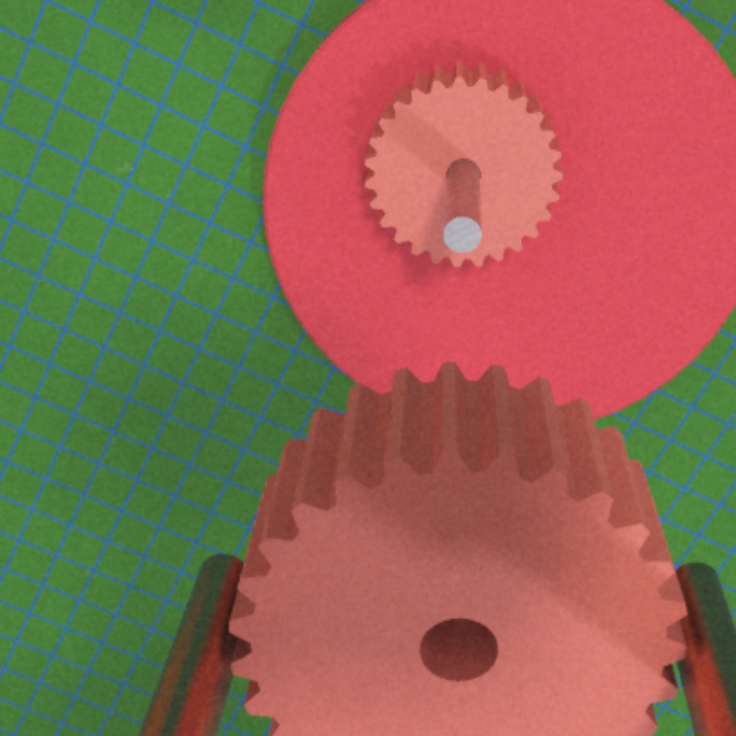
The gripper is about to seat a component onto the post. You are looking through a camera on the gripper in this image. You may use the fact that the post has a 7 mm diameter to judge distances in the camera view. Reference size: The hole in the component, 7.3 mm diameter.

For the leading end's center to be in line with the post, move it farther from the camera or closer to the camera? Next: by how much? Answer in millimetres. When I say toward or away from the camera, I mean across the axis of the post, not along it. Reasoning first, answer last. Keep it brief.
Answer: Leading end at [457, 539], post at [462, 235]
Gap along the axis ≈ 88.7 mm
Pushed straight on, it lands at [462, 248]
Its miss has a component of 13.5 px farther from the camera
Scale that way ≈ 5.14 px/mm
Offset = 13.5 / 5.14 = 2.6 mm
So: Closer, 2.6 mm

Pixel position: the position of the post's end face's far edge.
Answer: [462, 252]

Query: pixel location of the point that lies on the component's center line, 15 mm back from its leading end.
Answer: [458, 637]

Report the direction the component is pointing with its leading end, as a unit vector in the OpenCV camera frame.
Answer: [-0.01, -0.35, 0.94]
